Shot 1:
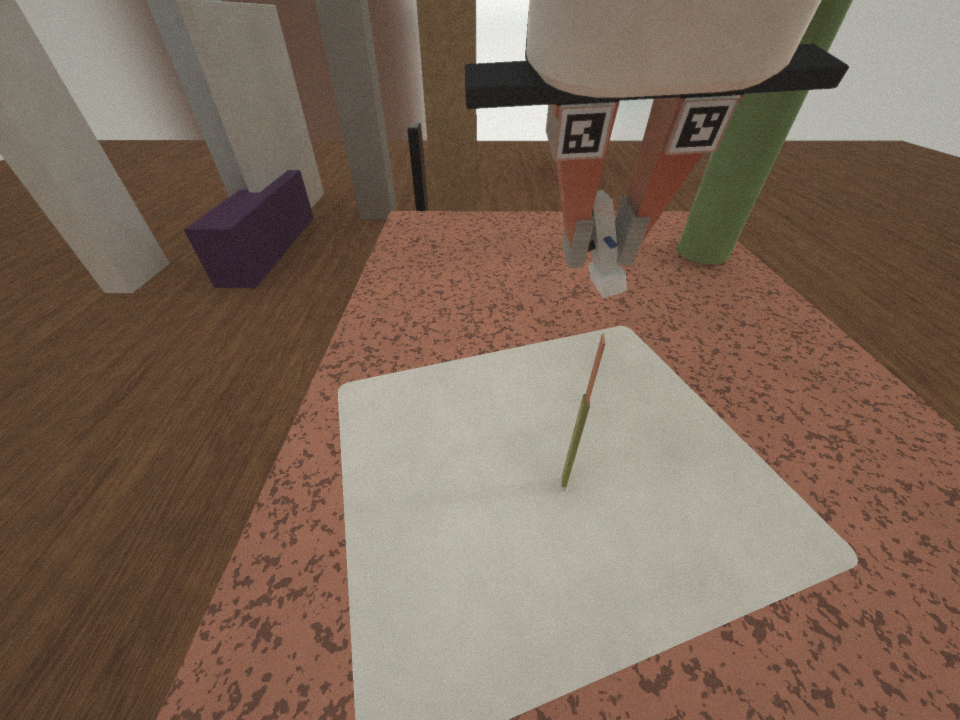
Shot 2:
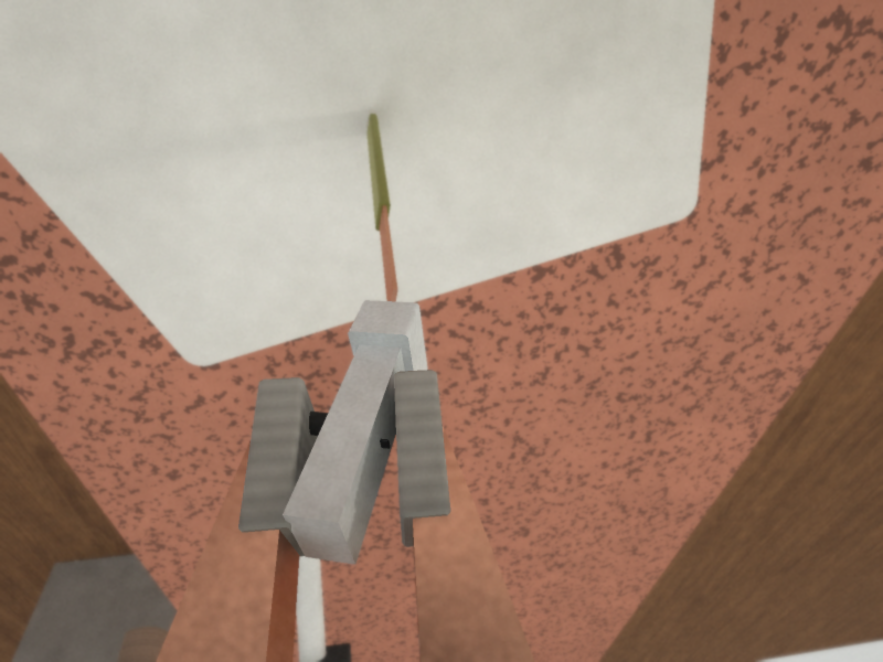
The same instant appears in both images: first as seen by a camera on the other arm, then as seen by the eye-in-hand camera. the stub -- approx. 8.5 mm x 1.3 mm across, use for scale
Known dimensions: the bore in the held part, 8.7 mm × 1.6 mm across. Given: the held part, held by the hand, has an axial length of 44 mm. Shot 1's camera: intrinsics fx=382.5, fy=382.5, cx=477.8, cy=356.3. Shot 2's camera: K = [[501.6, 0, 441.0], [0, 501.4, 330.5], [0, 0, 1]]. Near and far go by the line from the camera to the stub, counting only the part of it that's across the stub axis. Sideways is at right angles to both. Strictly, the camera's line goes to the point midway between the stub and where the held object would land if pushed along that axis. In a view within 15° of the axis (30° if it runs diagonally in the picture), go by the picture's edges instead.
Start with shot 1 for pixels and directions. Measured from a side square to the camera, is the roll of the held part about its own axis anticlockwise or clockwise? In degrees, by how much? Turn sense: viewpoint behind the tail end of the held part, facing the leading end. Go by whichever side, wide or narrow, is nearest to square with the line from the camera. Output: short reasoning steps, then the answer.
Across its leading end, its midline runs from (596, 288) to (619, 280)
Square to the camera, that would run from (596, 287) to (620, 282)
So it's rolled about 17° anticlockwise
Answer: Anticlockwise, 17°

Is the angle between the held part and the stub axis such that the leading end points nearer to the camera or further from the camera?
Further

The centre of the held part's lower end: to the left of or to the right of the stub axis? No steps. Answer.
Left

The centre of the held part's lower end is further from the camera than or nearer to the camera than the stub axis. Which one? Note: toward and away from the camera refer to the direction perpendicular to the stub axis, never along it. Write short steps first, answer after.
Shot 1: leading end at (608, 284), stub at (603, 338)
Shot 2: leading end at (397, 336), stub at (393, 302)
Let g be the gap along the axis, d the offset away from shot 1's camera, and s the offset to the right in shot 1
s ≈ -4.6 mm
In shot 1 it looks 25.9 mm out along the axis: 0.8 g + 0.59 d + 0.01 s = 25.9
In shot 2 it looks 6.9 mm out along the axis: 0.6 g - 0.72 d + 0.35 s = 6.9
Solving: g = 25.5 mm, d = 9.4 mm
Answer: Further

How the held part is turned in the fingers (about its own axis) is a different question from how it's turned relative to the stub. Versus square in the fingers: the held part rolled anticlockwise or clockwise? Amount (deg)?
Anticlockwise, 6°

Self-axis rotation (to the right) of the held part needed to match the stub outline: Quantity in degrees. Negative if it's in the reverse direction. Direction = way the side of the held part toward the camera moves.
-17

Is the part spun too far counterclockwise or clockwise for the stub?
Counterclockwise
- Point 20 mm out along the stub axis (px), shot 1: (612, 305)
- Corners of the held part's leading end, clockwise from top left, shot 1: (590, 279), (612, 271), (627, 290), (603, 299)
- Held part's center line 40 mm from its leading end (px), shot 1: (598, 207)
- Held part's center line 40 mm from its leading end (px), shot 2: (330, 513)
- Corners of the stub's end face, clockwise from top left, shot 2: (393, 289), (398, 289), (393, 315), (388, 315)
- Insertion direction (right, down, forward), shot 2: [-0.14, -0.64, 0.75]
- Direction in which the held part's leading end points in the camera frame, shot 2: [0.18, -0.65, 0.74]
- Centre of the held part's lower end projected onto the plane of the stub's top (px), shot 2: (389, 269)
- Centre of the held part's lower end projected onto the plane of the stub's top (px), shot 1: (597, 326)

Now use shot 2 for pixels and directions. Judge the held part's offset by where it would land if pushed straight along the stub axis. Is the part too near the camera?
Yes

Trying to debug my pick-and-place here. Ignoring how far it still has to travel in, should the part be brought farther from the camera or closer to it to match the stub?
Farther
